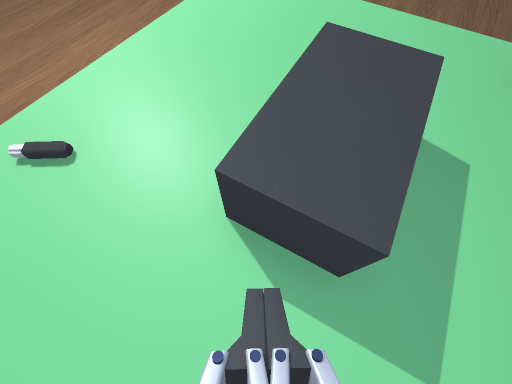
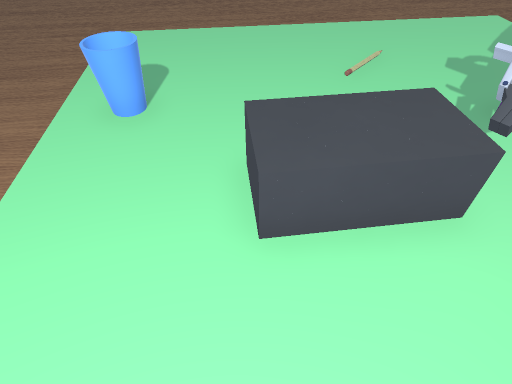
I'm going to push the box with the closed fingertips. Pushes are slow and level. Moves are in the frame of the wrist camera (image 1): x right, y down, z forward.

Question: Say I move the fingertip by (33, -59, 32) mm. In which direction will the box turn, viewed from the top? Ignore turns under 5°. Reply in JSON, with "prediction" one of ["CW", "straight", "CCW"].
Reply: {"prediction": "straight"}

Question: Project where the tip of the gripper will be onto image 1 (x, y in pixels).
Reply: (308, 197)

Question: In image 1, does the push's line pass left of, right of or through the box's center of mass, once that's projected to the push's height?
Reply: Through it

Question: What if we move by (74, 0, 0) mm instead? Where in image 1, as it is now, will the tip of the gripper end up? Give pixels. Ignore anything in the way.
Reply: (391, 302)

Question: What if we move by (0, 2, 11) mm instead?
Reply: (262, 297)
